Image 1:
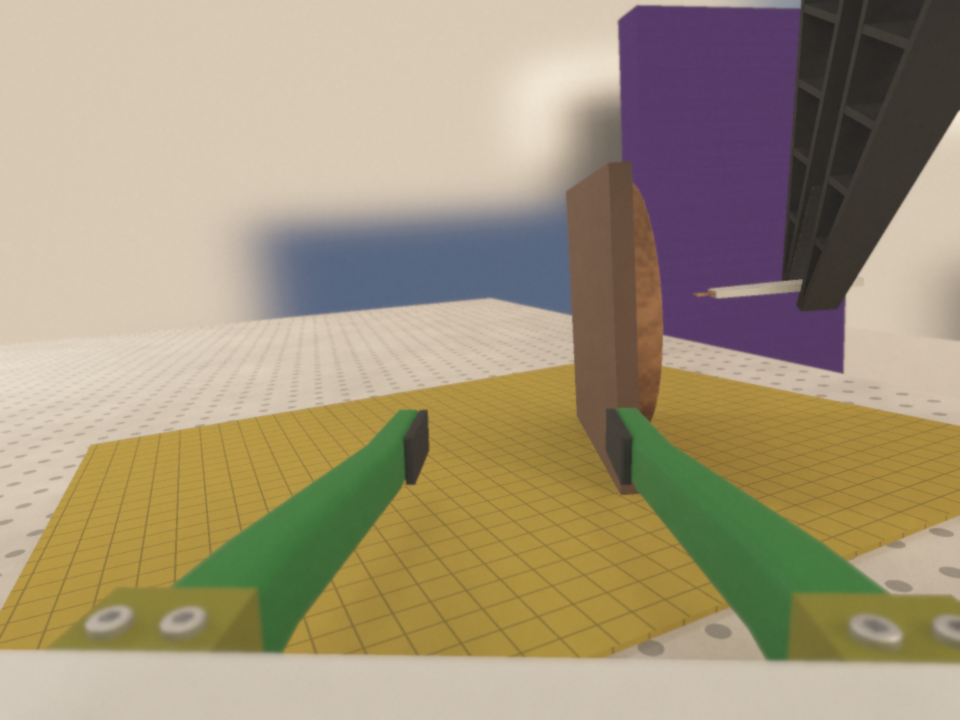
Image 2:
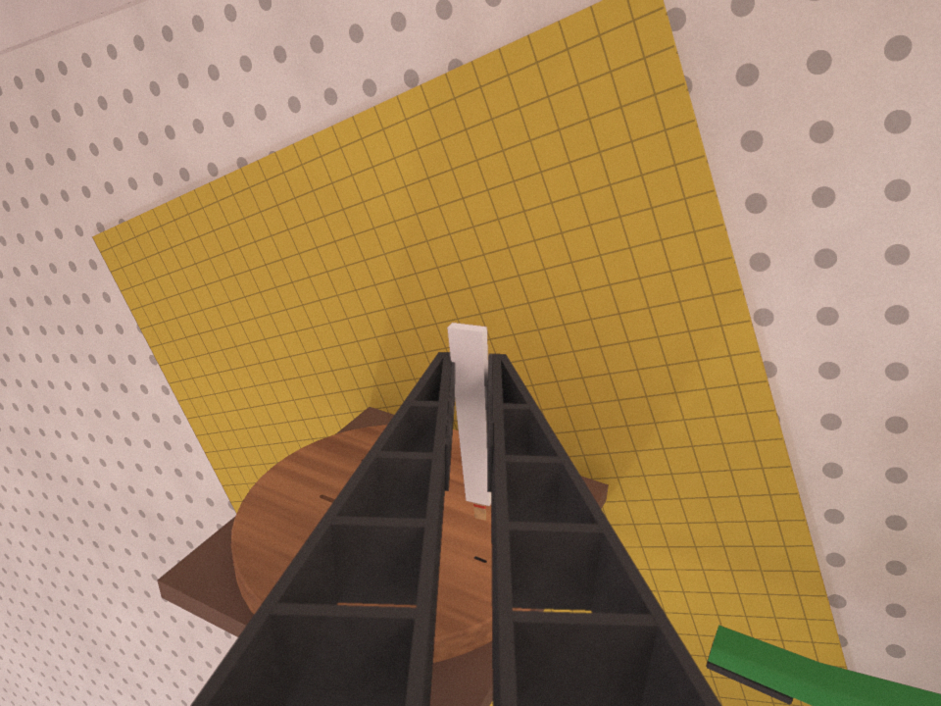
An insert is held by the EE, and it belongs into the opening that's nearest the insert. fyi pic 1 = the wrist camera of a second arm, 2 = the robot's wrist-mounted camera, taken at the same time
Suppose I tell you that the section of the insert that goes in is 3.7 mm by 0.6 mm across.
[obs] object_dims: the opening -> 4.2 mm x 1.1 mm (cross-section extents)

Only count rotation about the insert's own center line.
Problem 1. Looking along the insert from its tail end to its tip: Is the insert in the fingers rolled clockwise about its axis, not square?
yes

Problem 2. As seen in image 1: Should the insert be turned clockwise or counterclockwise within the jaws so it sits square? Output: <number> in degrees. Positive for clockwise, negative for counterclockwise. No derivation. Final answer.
23

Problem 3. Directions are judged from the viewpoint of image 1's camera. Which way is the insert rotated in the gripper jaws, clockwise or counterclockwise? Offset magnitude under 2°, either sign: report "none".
counterclockwise
